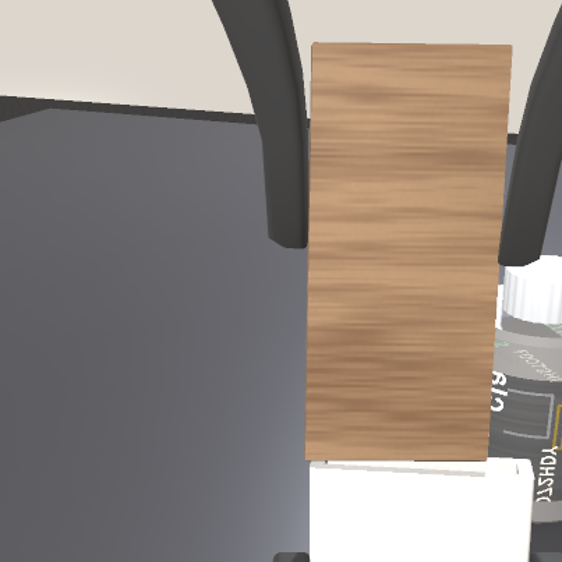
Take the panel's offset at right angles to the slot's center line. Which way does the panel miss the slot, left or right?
left
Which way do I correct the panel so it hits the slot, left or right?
right
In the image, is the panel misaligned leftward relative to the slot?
Yes
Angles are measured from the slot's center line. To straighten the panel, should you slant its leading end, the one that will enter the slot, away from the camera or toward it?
away
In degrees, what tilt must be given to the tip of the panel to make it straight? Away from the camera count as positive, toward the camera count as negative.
+2.9°
